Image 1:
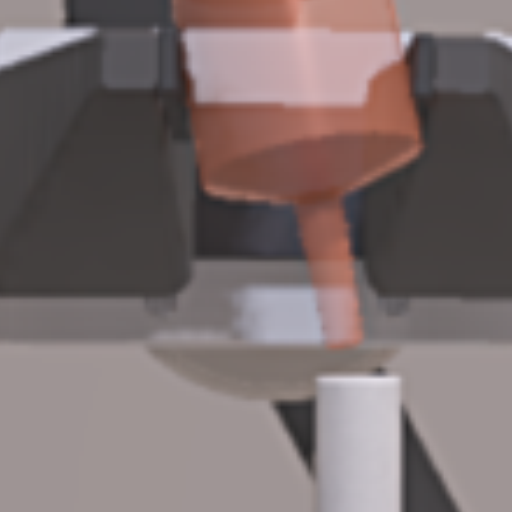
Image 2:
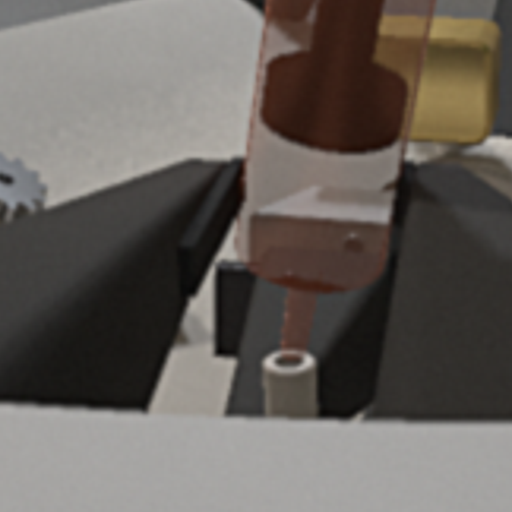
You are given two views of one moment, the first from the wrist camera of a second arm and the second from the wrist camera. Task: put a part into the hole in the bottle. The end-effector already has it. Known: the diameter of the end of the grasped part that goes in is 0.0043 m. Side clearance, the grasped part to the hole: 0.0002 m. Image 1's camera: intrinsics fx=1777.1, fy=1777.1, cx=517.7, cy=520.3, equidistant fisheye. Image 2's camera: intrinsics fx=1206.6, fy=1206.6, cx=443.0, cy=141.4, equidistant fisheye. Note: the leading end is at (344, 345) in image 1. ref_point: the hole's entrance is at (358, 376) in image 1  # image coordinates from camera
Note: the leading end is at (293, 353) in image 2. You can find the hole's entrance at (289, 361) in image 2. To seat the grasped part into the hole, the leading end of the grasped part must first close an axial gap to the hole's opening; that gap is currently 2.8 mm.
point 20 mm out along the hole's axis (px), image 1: (360, 148)
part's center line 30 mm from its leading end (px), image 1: (287, 28)
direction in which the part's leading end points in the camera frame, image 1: [0.19, 0.98, -0.03]
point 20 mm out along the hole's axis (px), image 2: (283, 229)
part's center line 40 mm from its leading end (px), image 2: (335, 90)
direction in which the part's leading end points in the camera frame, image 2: [-0.19, 0.89, 0.41]
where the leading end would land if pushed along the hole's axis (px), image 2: (293, 371)
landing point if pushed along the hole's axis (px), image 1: (344, 376)
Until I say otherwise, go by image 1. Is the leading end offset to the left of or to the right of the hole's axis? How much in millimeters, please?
left, 1.2 mm
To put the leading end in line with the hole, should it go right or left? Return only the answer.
right
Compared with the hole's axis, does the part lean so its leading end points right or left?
right
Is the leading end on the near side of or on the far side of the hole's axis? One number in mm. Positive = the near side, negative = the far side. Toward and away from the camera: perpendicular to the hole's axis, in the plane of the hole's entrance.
-3.1
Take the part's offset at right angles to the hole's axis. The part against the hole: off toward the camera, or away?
away
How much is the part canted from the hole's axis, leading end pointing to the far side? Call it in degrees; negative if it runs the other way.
-7.4
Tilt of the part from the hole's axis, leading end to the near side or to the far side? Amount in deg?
near side, 7.4 deg
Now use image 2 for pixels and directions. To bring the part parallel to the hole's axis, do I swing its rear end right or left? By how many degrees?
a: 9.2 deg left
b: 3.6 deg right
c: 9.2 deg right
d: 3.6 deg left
a
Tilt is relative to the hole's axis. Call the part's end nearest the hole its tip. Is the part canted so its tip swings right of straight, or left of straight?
Left
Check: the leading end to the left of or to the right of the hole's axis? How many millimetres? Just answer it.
right, 0.6 mm
